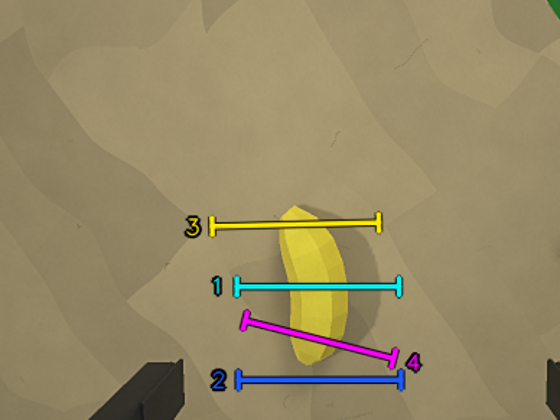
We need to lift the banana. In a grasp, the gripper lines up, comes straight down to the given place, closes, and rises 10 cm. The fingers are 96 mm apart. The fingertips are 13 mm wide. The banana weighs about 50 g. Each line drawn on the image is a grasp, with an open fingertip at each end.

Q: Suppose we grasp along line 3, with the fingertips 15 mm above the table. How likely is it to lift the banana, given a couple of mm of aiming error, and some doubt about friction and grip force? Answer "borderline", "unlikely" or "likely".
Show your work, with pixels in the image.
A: Open fingertips: [212, 226] and [378, 222]
Way in: clear.
The fingers overlap it by 11 mm from their tips.
They meet a corner or a slope.
That's too steep for friction to hold.
Answer: unlikely
